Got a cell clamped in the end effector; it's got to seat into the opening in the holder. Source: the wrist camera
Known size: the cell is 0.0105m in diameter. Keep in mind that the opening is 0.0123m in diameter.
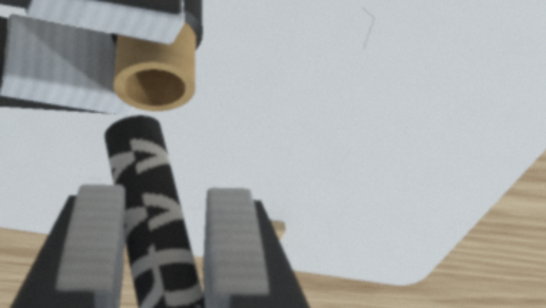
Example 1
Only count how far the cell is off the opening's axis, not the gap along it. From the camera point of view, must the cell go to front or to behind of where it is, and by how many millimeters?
To behind, 6.3 mm
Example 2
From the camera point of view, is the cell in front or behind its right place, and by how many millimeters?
In front, 6.3 mm
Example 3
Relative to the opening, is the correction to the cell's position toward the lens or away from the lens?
Away from the lens
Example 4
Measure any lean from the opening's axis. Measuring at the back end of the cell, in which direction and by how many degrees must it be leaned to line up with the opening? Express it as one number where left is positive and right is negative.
+13.8°
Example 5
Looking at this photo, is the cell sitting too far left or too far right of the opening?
It's sitting too far left.
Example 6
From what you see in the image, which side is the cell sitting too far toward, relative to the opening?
The left
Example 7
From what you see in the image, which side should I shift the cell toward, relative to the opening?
The right
